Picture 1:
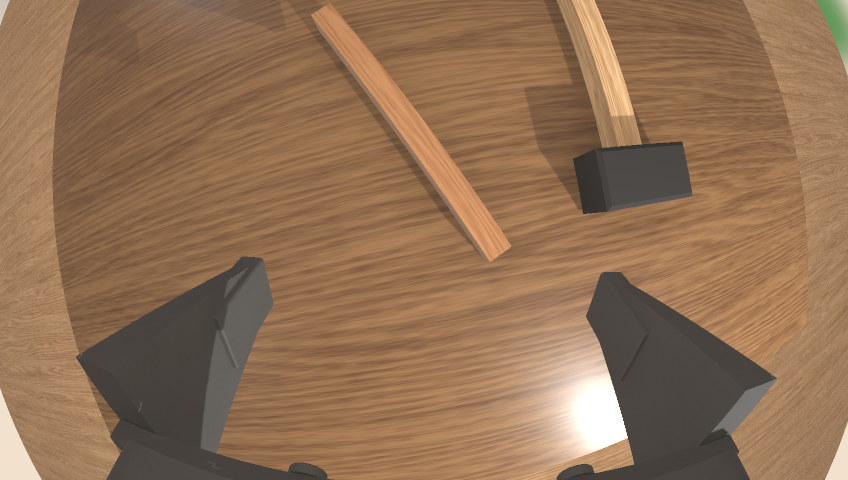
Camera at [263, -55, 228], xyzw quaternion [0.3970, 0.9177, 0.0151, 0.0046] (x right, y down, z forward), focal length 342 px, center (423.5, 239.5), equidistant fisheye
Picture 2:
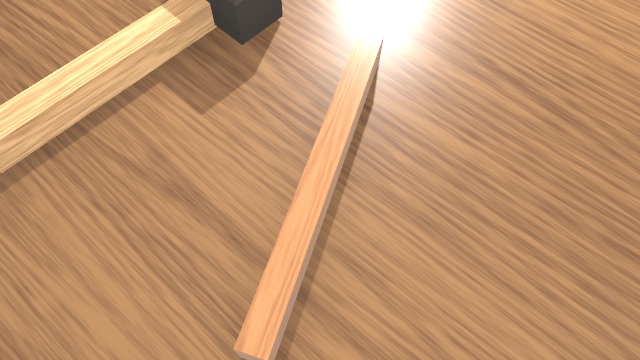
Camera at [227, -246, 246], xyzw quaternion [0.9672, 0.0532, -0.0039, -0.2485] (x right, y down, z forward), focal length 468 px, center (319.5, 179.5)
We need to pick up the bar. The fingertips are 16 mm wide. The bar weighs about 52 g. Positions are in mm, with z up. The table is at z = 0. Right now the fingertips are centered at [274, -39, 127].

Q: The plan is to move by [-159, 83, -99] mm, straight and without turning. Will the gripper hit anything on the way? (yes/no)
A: yes
